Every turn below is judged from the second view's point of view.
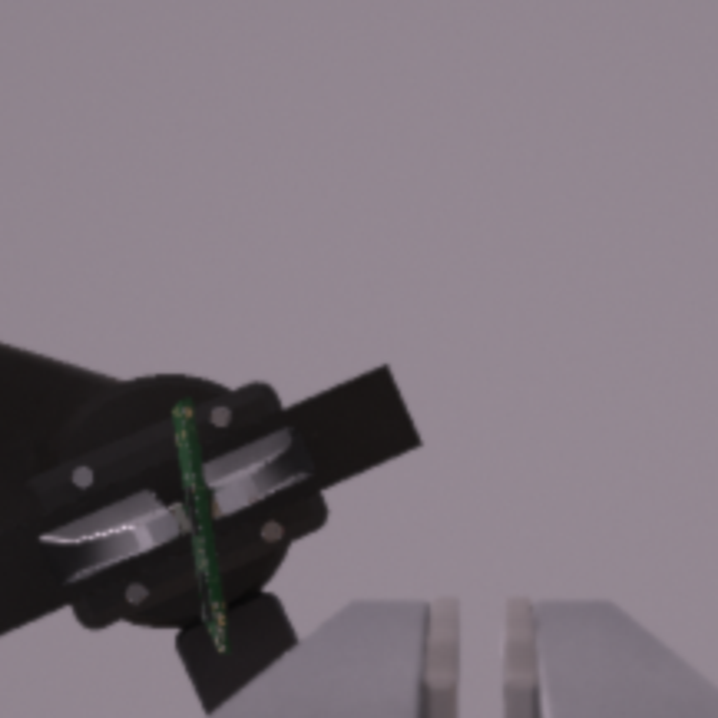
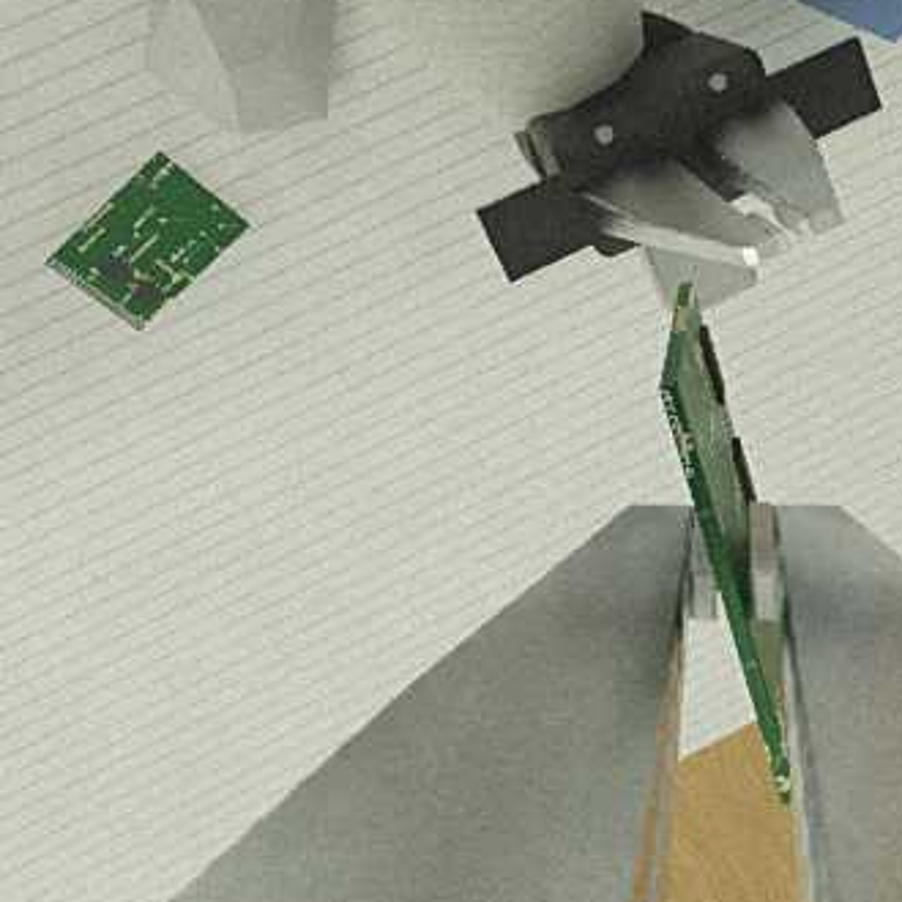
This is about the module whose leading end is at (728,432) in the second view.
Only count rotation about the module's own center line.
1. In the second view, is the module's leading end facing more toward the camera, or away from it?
away
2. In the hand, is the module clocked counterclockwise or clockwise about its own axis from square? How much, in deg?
counterclockwise, 15°
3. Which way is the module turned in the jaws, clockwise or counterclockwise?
counterclockwise
